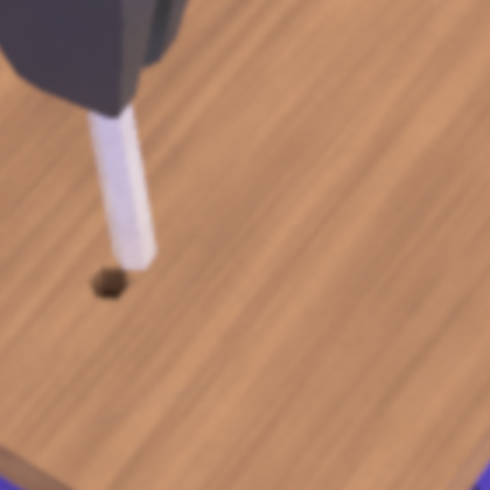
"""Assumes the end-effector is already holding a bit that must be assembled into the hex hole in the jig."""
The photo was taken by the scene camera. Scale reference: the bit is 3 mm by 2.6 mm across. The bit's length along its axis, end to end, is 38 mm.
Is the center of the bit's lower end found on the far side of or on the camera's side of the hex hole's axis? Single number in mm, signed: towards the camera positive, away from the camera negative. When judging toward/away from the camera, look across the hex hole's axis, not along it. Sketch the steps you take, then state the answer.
Tip at [135, 255], hex hole at [109, 280]
Gap along the axis ≈ 9.2 mm
Pushed straight in, it lands at [146, 326]
Its miss has a component of 51.4 px towards the camera
Scale that way ≈ 11.25 px/mm
Offset = 51.4 / 11.25 = 4.6 mm
So: +4.6
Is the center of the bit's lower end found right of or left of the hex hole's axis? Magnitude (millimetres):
right, 2.2 mm
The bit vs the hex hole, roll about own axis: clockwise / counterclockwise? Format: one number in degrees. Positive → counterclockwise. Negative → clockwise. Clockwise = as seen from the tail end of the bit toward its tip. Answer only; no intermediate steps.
+6
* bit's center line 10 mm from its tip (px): [120, 171]
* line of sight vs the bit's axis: 36°
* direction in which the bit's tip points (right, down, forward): [0.07, 0.65, 0.76]
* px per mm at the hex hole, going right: 13.4
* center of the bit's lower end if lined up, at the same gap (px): [97, 208]
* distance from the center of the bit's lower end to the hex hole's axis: 5.1 mm
